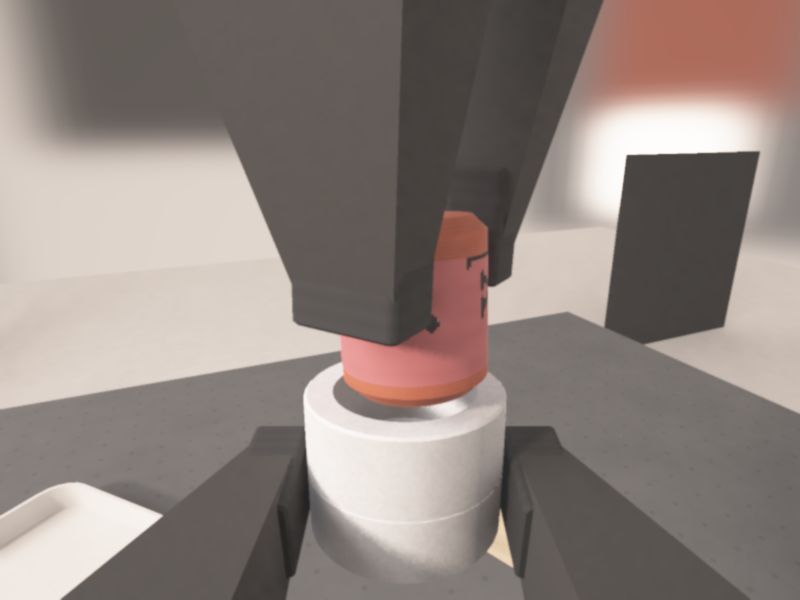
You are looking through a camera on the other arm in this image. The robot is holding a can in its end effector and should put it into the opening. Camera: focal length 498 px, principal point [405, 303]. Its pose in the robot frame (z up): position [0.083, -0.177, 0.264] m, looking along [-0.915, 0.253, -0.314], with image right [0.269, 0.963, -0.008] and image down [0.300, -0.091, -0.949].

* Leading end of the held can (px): [415, 381]
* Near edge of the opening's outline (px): [404, 422]
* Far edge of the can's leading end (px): [415, 360]
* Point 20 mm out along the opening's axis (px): [405, 268]
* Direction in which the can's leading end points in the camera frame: [0.04, 0.97, 0.24]
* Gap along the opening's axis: 3 mm
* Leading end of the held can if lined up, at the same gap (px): [405, 369]
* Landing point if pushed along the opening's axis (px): [415, 400]
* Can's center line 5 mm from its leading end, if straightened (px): [416, 351]

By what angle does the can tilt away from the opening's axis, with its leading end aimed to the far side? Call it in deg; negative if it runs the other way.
-1

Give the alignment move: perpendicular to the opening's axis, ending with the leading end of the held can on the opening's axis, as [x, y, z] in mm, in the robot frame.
[-5.1, -0.3, -0.3]

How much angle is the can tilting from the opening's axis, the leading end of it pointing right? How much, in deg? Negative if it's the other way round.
2

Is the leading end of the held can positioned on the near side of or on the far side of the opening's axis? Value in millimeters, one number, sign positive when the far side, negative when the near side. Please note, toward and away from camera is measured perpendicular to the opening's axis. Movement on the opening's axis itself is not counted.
-5

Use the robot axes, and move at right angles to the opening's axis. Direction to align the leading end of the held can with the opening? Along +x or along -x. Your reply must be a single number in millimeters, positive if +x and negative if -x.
-5

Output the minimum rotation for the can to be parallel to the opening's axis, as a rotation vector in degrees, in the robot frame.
[-2, 2, 0]
